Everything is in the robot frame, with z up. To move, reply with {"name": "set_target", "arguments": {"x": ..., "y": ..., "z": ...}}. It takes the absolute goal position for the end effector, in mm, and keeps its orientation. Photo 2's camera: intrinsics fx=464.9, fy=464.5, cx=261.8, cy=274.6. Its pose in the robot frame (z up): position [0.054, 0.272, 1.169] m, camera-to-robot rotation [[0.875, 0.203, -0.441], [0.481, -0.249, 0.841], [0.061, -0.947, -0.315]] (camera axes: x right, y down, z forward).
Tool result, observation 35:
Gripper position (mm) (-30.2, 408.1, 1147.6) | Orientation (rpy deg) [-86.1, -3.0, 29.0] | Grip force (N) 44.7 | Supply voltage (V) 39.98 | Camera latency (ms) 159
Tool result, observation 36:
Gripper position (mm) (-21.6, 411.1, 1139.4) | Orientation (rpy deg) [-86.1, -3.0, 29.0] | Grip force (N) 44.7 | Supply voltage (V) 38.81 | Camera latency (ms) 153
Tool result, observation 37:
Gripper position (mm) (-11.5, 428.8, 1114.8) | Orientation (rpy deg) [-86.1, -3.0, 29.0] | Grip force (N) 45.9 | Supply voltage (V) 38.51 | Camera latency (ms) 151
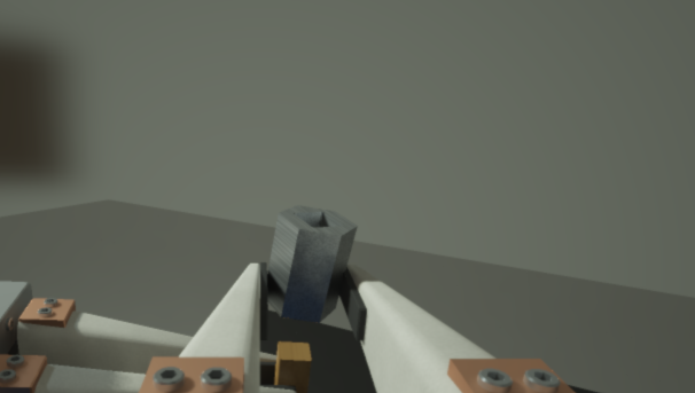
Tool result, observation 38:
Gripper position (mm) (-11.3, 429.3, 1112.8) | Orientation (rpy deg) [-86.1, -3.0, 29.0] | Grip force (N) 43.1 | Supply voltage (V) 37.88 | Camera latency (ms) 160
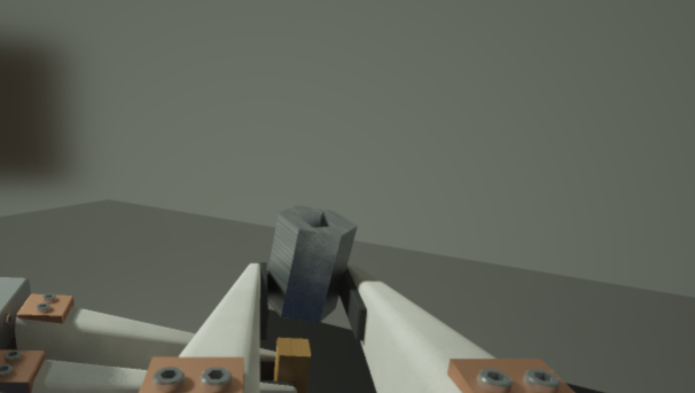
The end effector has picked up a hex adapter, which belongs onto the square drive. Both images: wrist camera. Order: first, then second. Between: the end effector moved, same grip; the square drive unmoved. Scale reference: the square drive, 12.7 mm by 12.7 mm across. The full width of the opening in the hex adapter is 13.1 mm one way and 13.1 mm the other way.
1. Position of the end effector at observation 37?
(-11.5, 428.8, 1114.8)
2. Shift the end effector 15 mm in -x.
{"name": "set_target", "arguments": {"x": -26.3, "y": 429.3, "z": 1112.8}}
